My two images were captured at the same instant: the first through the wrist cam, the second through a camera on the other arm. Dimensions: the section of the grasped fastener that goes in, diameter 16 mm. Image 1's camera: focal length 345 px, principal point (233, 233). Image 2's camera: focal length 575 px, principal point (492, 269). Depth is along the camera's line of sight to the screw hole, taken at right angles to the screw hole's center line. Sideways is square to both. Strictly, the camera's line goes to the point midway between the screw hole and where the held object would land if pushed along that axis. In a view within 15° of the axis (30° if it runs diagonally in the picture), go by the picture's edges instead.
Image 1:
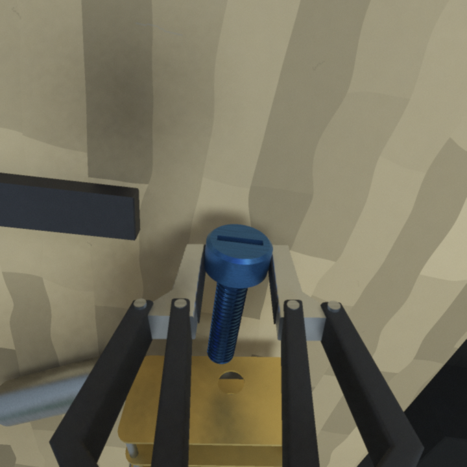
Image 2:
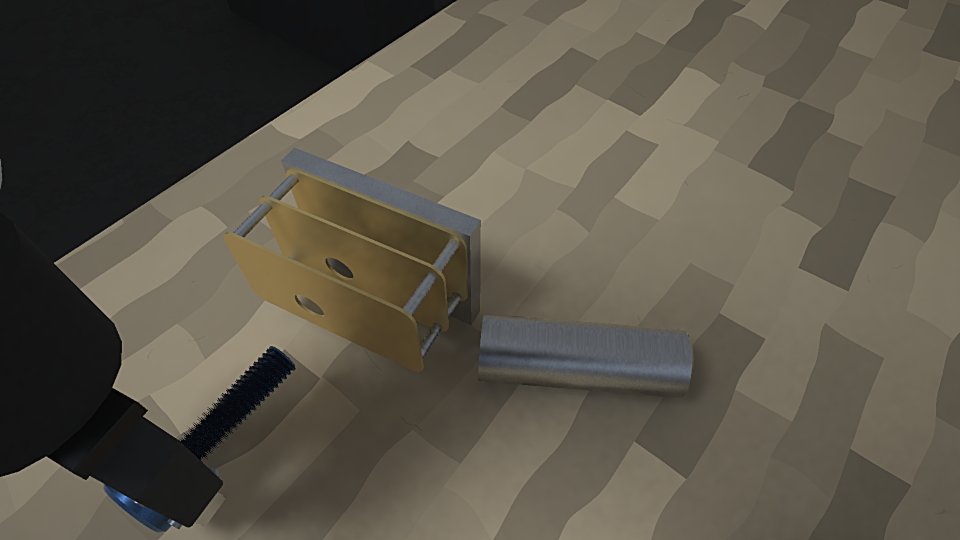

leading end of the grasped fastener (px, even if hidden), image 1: (220, 353)
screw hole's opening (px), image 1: (231, 382)
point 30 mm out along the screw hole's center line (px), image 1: (230, 350)
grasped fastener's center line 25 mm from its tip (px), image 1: (225, 323)
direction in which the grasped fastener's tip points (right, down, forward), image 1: [-0.13, 0.83, 0.55]
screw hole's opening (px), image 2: (309, 306)
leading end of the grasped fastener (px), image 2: (283, 357)
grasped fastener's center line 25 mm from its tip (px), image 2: (240, 400)
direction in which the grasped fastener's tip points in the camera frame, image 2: [0.55, -0.67, 0.50]
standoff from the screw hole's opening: 27.4 mm
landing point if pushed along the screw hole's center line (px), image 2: (319, 311)
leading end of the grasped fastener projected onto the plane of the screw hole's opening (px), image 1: (221, 381)

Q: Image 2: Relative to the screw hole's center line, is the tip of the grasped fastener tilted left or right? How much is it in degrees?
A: right, 7 degrees

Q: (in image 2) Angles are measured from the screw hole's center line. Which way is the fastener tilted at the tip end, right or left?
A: Right

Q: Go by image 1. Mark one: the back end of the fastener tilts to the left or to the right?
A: right

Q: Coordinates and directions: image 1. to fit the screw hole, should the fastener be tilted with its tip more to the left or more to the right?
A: right
